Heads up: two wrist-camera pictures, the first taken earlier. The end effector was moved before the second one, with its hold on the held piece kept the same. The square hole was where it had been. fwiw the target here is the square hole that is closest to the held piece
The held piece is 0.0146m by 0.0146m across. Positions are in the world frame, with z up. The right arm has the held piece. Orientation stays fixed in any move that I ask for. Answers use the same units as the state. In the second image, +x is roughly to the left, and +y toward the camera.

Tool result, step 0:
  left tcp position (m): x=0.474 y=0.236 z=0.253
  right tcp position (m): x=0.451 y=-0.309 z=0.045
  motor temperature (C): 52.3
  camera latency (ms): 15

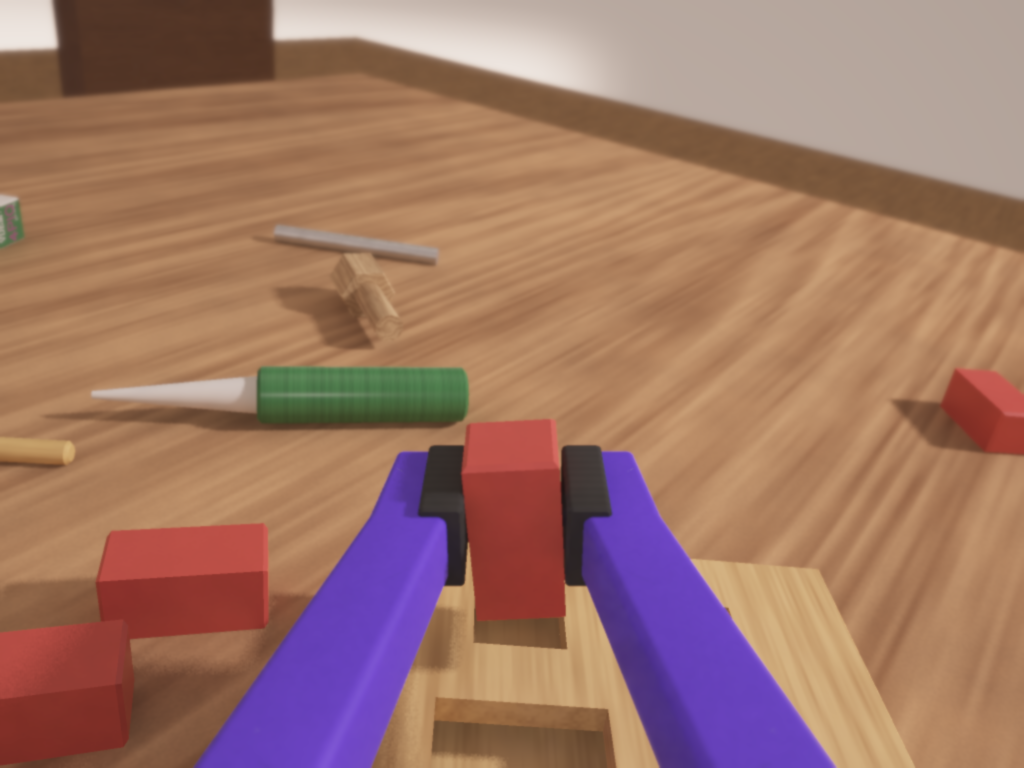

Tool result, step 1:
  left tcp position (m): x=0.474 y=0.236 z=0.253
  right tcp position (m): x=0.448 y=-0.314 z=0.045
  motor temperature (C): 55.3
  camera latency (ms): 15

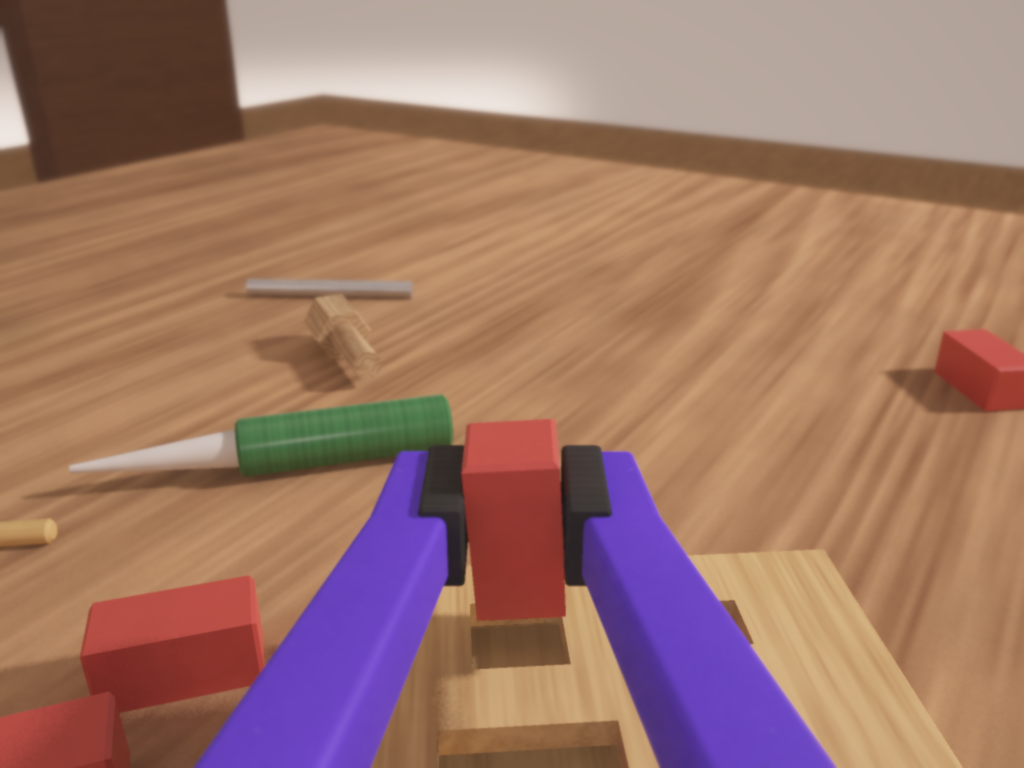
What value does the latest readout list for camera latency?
15 ms

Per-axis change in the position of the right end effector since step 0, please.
x=-0.003 y=-0.005 z=0.000

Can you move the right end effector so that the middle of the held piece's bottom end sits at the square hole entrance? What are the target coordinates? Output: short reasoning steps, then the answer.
Now at x=0.448 y=-0.314 z=0.045
Move by x=0.001 y=-0.001 z=-0.009
x: 0.448 + 0.001 = 0.449
y: -0.314 - 0.001 = -0.315
z: 0.045 - 0.009 = 0.036
Final answer: x=0.449 y=-0.315 z=0.036
